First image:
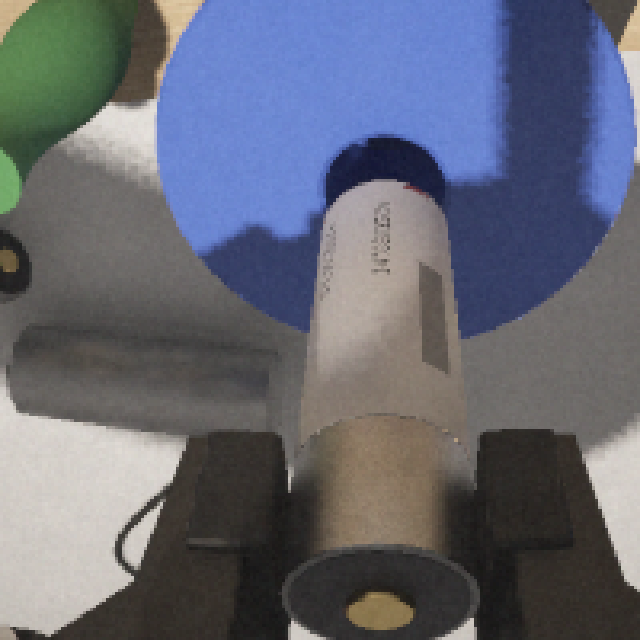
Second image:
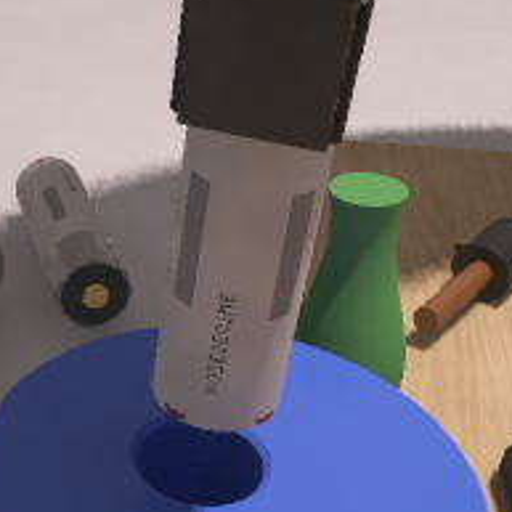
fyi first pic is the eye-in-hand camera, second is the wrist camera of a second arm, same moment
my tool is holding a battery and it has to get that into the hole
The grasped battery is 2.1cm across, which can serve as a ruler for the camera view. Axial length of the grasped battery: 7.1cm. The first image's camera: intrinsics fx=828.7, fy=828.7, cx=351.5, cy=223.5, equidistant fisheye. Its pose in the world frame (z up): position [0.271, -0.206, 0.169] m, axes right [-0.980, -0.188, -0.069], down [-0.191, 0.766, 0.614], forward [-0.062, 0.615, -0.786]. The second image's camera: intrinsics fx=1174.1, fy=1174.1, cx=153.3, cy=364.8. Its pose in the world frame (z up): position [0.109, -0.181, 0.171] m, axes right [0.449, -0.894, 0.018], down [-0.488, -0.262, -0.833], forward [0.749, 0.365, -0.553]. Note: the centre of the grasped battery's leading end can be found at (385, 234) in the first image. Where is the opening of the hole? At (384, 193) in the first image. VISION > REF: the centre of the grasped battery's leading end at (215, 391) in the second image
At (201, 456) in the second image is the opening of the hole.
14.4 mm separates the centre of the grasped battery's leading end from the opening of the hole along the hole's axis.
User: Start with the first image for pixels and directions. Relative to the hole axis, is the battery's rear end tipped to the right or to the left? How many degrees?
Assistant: right, 0.1°
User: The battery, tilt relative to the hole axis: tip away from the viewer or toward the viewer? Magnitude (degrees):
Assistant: 0.0°
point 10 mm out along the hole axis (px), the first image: (384, 222)
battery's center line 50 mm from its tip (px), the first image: (382, 461)
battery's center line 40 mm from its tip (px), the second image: (253, 174)
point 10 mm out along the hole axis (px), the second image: (209, 411)
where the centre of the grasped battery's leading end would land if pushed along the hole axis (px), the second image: (204, 457)
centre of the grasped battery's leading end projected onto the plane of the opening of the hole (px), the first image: (385, 191)
